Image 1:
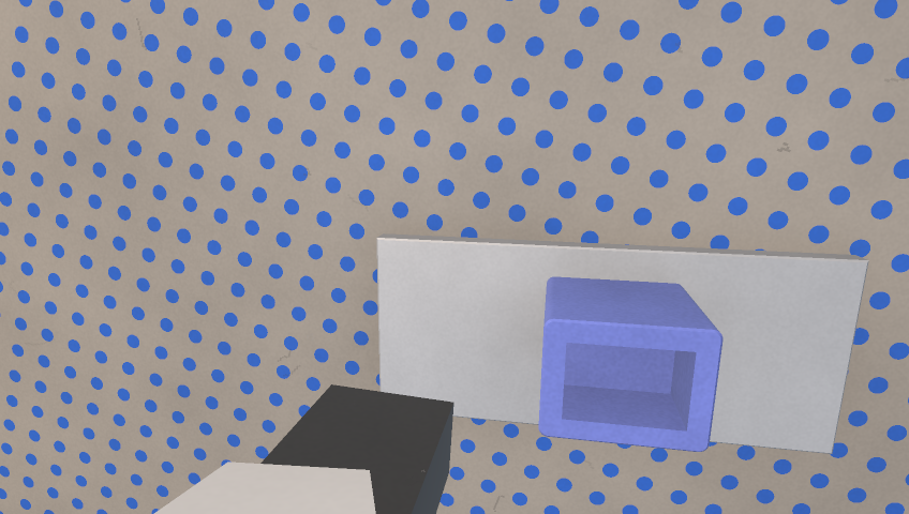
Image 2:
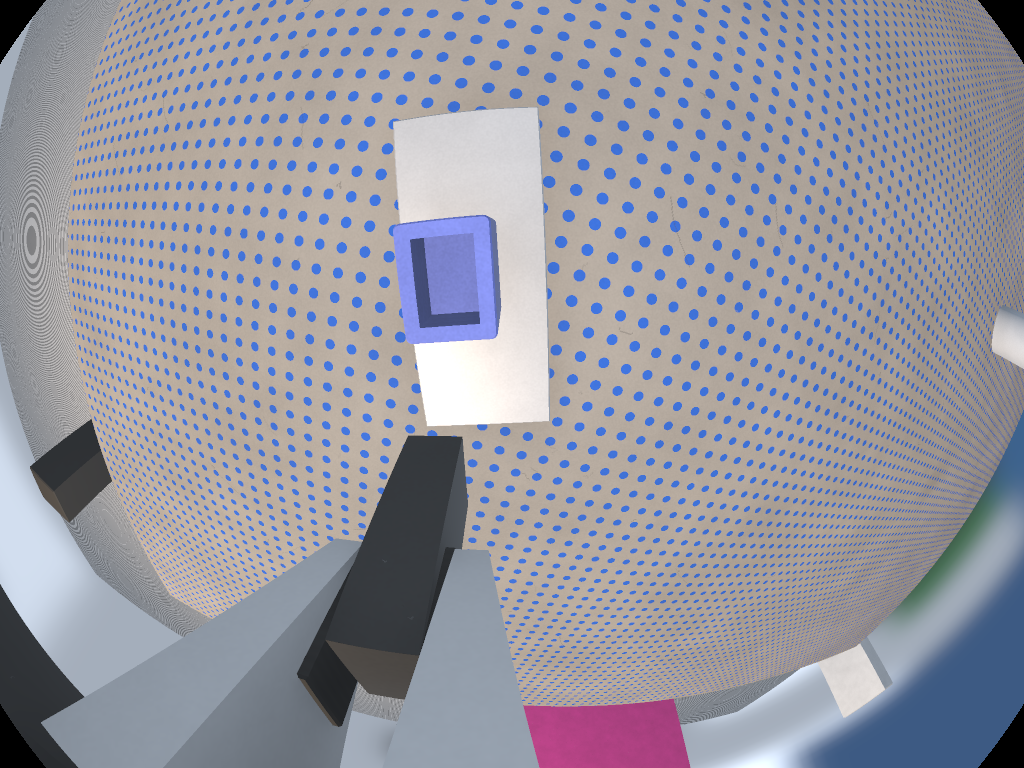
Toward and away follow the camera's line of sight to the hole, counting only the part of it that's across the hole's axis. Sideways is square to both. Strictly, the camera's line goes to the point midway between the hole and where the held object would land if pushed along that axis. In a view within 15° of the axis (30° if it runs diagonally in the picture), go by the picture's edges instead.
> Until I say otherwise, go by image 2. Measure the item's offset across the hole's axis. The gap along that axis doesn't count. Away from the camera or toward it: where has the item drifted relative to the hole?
Away from it
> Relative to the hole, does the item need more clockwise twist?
No.
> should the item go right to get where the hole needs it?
no
